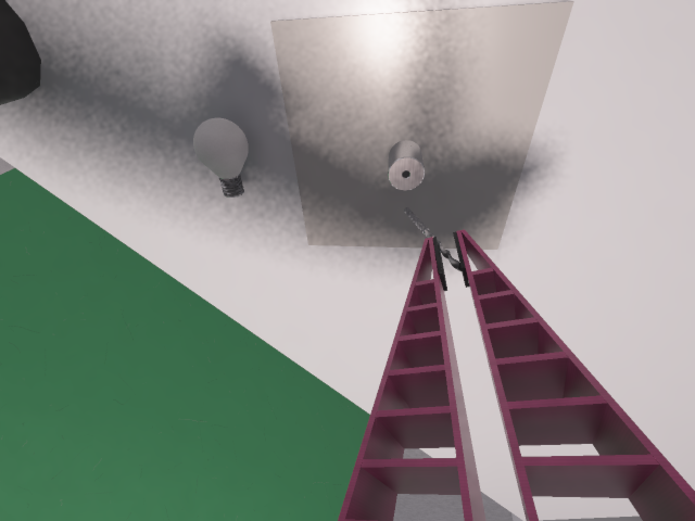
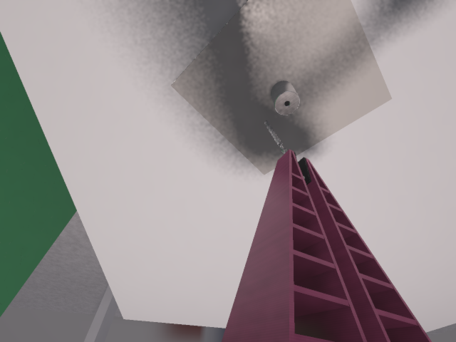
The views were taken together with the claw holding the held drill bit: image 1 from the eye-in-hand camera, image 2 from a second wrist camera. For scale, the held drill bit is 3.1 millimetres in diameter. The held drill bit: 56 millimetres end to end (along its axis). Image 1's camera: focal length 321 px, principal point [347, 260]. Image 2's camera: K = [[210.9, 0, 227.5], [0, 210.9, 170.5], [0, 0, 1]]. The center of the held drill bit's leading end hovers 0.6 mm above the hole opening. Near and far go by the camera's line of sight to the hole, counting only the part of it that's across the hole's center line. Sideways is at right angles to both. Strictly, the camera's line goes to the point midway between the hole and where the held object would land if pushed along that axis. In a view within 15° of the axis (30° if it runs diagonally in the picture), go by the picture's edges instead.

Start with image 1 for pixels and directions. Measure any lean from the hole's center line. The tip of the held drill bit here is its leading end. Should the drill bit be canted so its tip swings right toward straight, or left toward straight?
Right
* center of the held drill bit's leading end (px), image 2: [265, 122]
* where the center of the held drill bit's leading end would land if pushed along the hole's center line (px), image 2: [265, 121]
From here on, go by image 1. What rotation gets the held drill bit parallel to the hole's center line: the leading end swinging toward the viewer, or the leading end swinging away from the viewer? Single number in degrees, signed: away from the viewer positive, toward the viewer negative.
-5
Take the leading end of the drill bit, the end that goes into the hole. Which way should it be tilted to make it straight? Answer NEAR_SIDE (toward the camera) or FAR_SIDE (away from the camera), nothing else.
NEAR_SIDE
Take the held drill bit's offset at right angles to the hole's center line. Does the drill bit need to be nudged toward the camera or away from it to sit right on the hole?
Toward it
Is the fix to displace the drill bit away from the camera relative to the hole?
No
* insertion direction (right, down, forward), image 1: [0.11, -0.64, 0.76]
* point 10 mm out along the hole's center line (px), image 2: [289, 109]
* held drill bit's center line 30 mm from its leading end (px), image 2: [283, 149]
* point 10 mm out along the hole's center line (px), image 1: [406, 184]
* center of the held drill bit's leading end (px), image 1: [406, 209]
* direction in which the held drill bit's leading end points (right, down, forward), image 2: [-0.28, -0.74, 0.61]
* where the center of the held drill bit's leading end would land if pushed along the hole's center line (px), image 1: [406, 209]
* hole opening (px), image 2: [287, 103]
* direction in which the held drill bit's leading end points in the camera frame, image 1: [-0.21, -0.52, 0.83]
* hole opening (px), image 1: [406, 174]
